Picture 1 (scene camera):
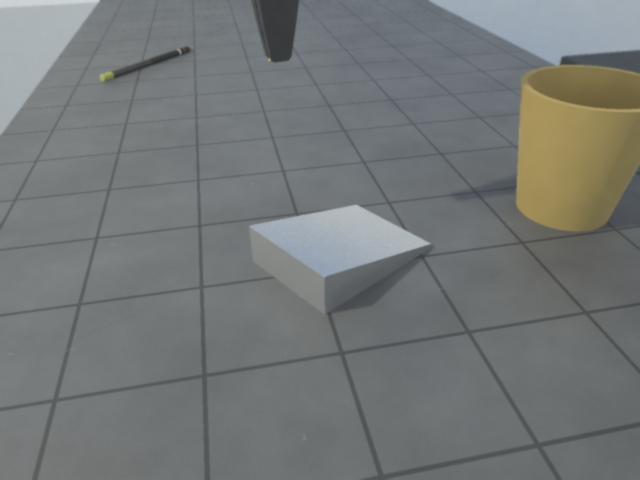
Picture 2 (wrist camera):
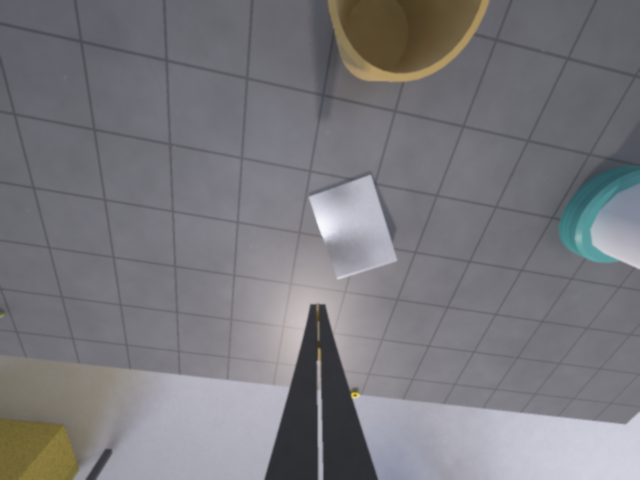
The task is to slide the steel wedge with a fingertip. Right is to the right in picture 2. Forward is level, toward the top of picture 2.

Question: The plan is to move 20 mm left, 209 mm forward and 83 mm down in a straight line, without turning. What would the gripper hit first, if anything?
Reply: Nothing
